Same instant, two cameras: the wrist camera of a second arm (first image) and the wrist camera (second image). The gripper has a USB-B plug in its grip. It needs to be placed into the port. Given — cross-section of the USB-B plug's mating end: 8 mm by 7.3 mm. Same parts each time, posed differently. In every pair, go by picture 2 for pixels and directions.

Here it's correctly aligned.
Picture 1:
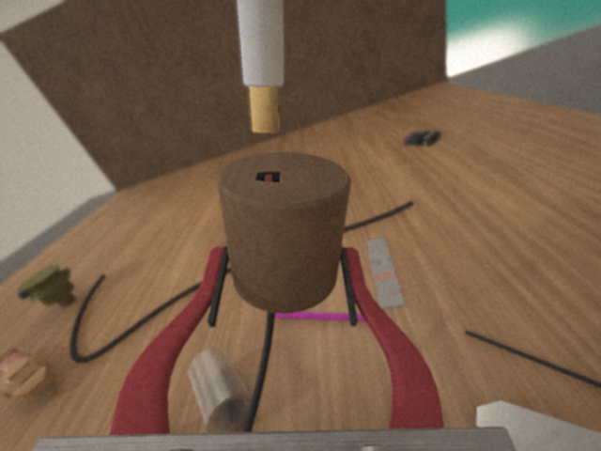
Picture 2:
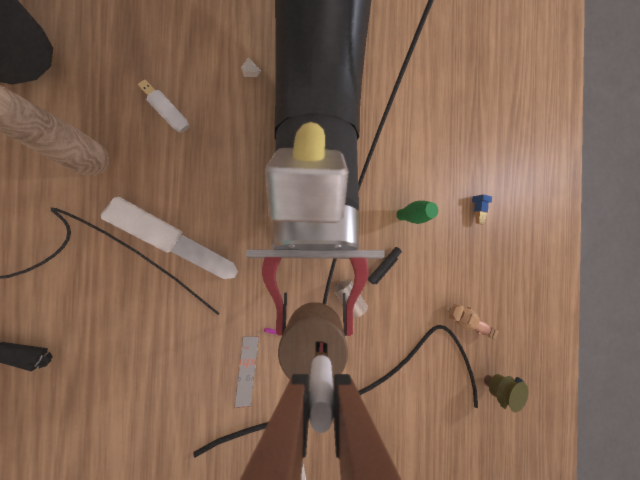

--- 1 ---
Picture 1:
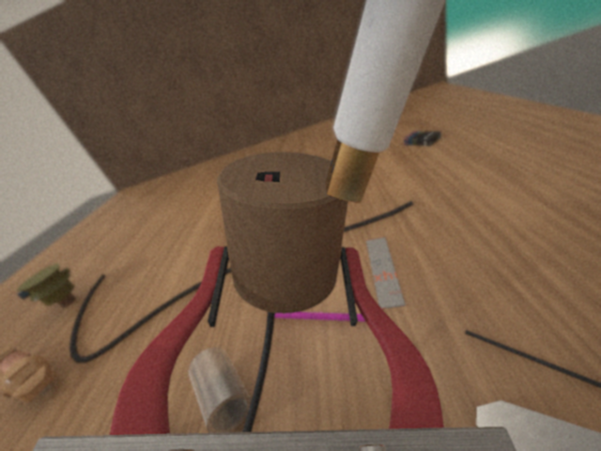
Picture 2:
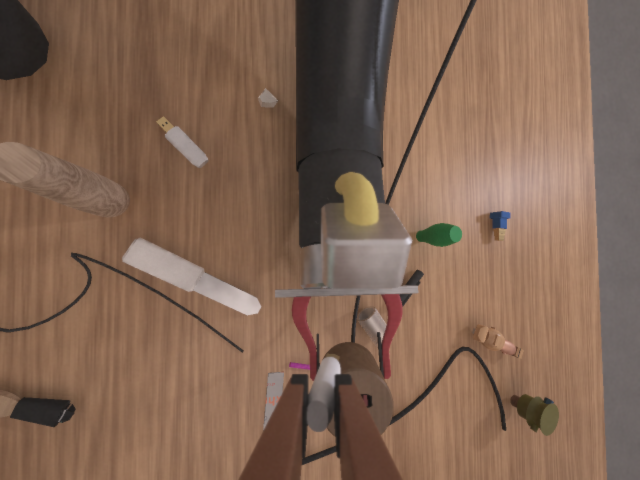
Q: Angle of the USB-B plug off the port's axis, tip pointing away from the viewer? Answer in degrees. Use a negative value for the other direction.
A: +3
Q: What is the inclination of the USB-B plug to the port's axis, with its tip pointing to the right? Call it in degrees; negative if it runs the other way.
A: +9
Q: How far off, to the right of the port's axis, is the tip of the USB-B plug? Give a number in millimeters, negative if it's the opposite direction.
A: -13.4
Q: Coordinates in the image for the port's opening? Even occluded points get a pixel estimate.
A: (365, 401)
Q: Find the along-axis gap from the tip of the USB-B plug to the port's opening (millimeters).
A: 8.5

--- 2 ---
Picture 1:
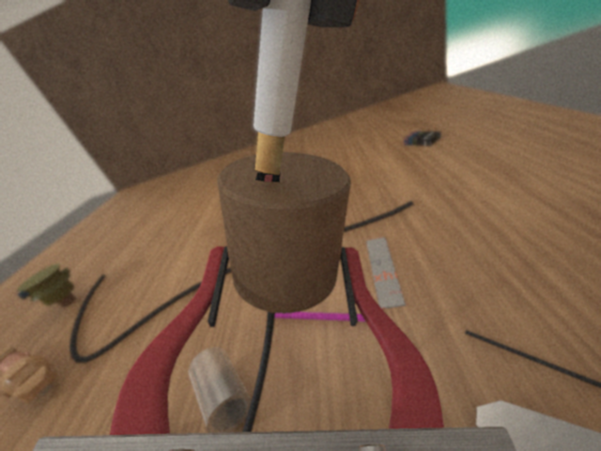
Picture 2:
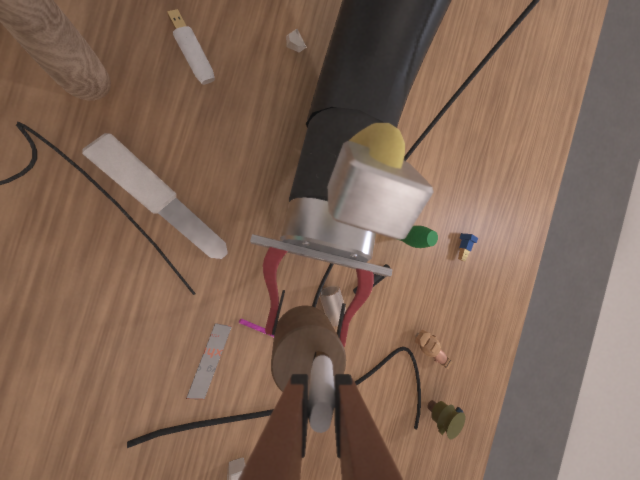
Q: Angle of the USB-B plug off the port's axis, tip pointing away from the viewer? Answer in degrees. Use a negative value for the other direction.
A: +4
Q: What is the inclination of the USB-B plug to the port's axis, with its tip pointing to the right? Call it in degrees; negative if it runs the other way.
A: +8
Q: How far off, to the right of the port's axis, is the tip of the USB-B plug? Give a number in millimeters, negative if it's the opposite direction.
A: +1.1
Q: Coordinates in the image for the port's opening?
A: (319, 360)
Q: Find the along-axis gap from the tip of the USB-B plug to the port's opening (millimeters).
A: 3.6
